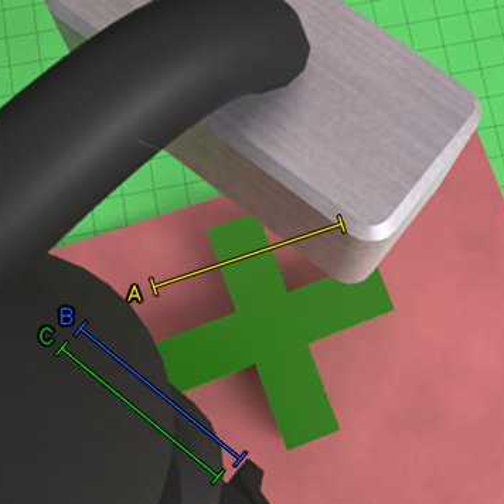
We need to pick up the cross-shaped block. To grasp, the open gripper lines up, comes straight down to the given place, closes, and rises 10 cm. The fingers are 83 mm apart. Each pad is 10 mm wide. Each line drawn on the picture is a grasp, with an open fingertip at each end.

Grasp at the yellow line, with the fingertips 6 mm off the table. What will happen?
It's held firmly, and lifts cleanly.
